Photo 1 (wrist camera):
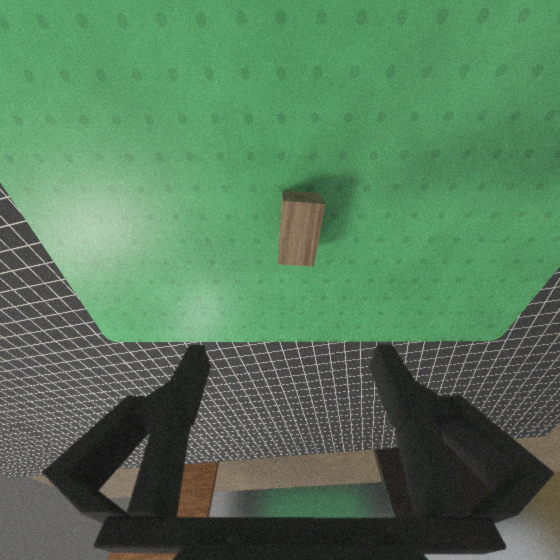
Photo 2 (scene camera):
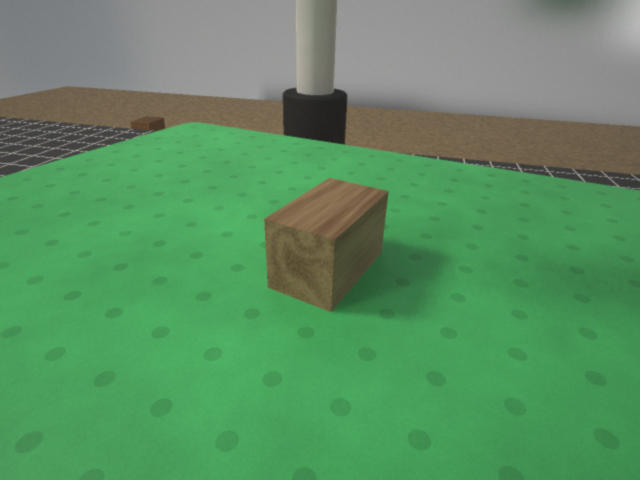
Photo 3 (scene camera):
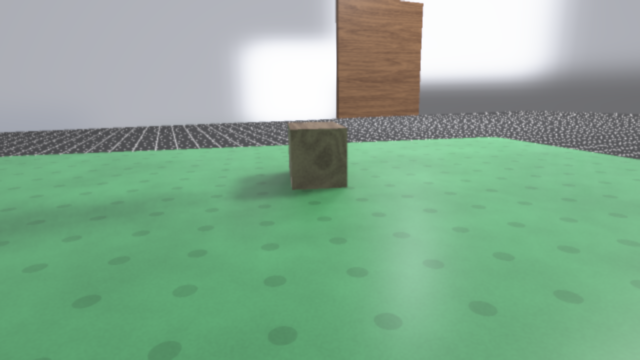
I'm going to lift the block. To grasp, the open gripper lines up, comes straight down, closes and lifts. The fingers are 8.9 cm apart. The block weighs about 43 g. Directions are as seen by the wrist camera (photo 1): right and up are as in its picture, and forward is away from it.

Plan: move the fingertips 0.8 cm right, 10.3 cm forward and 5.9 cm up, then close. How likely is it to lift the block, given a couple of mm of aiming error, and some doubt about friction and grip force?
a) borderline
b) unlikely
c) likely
a

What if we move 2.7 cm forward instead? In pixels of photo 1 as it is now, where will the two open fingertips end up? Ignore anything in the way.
(221, 342) and (355, 341)

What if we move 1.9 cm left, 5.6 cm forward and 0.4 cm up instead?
(207, 326) and (319, 326)

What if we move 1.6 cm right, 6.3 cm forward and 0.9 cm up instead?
(252, 319) and (359, 318)

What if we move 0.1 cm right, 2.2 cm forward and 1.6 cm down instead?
(220, 368) and (358, 368)
